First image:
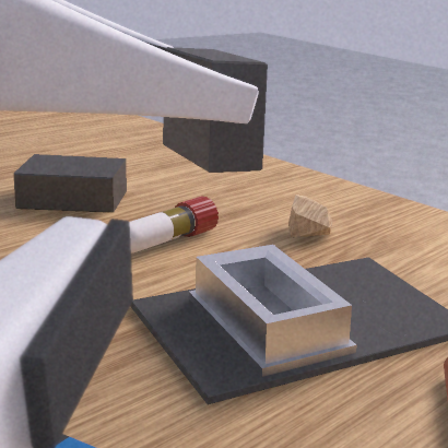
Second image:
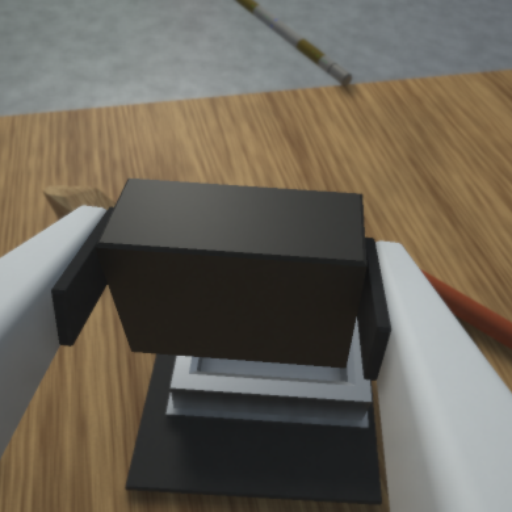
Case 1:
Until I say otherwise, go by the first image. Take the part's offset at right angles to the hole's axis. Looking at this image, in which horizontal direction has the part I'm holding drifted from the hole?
To the left.
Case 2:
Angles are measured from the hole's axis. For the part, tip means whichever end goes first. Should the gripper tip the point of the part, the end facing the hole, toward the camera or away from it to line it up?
Away from it
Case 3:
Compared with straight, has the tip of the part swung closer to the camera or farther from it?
closer
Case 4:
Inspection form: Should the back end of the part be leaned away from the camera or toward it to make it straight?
The back end should be leaned 4.9° toward the camera.
